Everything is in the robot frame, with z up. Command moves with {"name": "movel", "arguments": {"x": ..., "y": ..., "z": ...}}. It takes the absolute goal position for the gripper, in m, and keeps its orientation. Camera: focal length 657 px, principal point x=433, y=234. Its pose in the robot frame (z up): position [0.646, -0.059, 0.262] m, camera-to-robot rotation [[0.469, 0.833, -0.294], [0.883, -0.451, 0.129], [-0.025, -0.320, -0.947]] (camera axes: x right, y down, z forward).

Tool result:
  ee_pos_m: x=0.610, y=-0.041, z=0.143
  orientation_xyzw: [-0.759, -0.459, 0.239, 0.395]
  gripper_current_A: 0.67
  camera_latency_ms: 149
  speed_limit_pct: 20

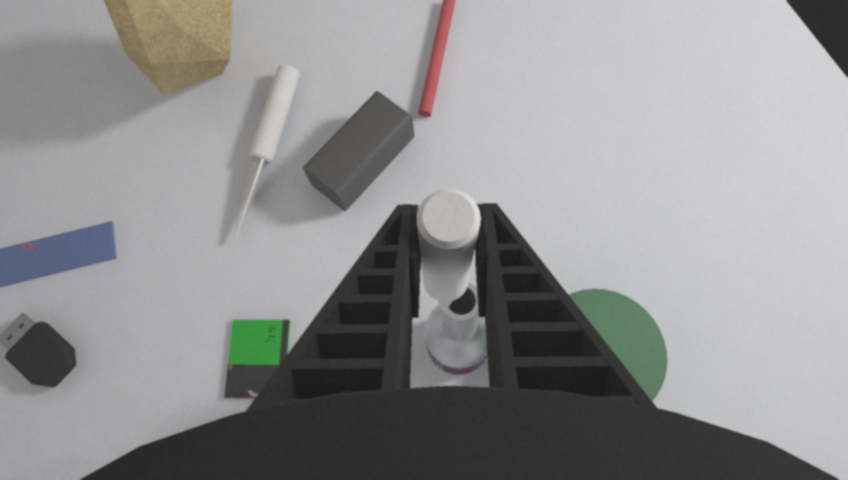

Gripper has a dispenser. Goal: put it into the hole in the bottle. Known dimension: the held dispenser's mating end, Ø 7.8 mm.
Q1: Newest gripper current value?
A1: 0.67 A

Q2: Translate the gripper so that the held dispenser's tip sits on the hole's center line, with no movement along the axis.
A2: {"name": "movel", "arguments": {"x": 0.609, "y": -0.035, "z": 0.143}}

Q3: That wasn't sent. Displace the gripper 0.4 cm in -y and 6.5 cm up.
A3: {"name": "movel", "arguments": {"x": 0.610, "y": -0.045, "z": 0.208}}
